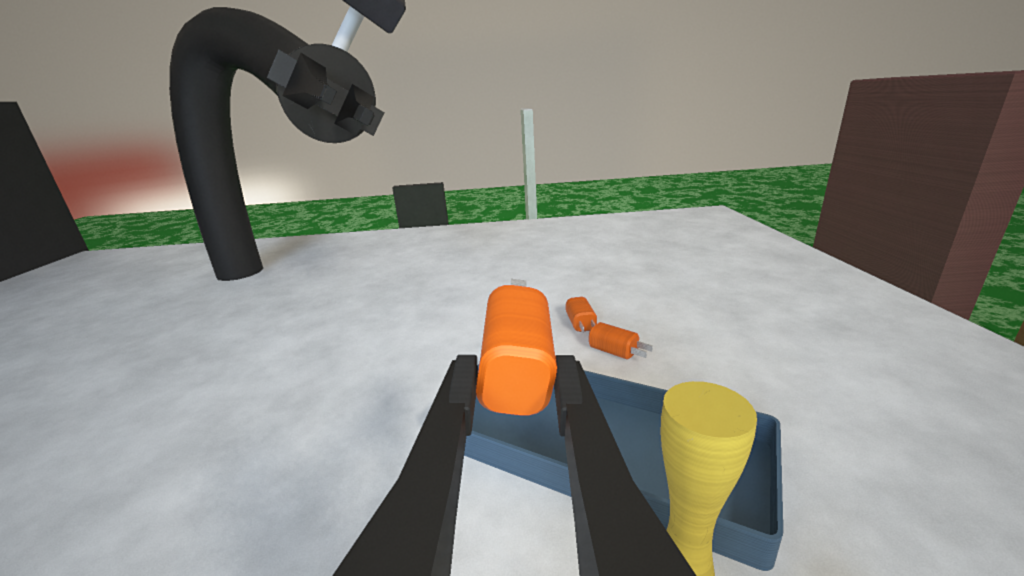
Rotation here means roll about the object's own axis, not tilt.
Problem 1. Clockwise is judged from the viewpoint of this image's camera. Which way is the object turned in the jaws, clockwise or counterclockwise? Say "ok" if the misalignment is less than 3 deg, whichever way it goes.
clockwise
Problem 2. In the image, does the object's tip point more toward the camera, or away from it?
away
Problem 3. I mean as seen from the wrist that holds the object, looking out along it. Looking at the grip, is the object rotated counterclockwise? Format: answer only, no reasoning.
no
